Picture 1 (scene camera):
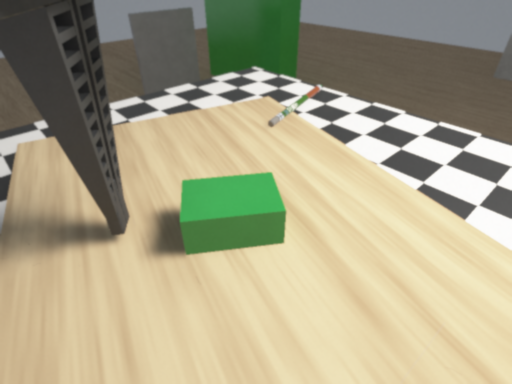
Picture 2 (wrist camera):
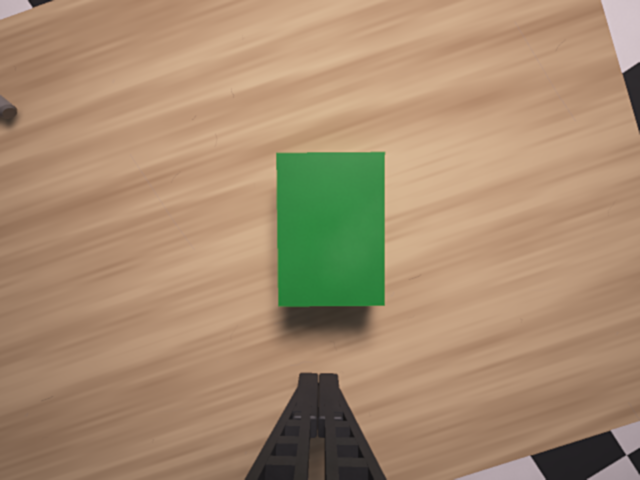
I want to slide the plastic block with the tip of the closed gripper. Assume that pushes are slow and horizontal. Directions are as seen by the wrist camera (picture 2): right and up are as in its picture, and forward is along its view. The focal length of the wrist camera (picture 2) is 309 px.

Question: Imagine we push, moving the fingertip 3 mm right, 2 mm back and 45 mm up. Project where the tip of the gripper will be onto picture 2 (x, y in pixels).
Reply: (326, 282)

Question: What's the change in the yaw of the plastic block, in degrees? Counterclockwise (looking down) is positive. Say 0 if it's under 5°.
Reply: 0
